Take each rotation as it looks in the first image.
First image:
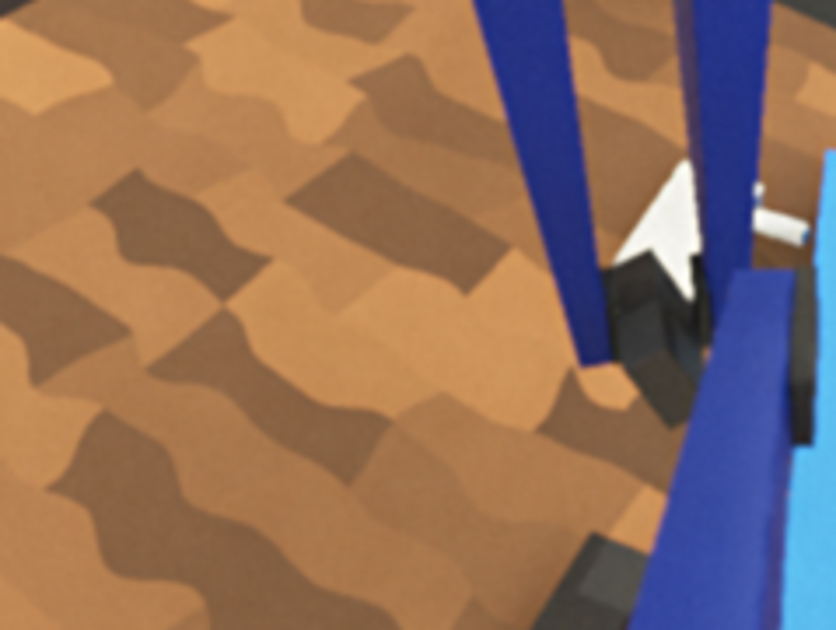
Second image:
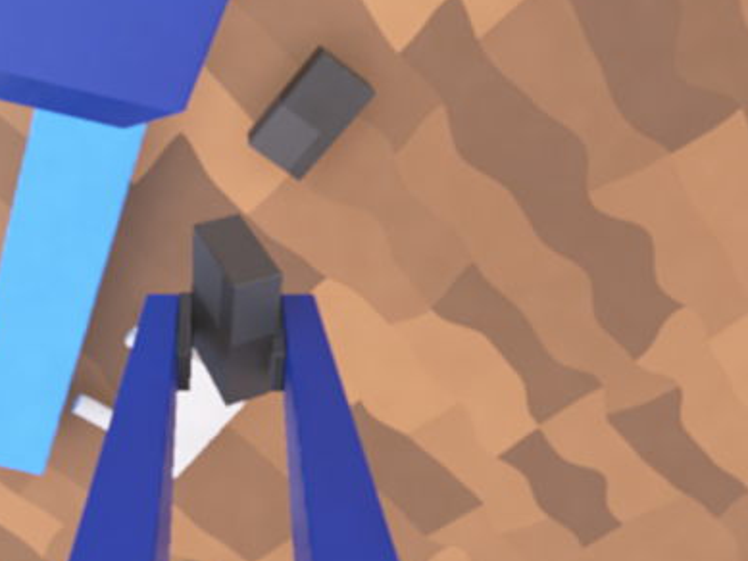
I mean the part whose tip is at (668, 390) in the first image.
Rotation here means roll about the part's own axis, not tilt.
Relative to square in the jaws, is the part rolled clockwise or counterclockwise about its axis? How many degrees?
Counterclockwise, 24°
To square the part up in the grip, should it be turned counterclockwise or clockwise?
Clockwise
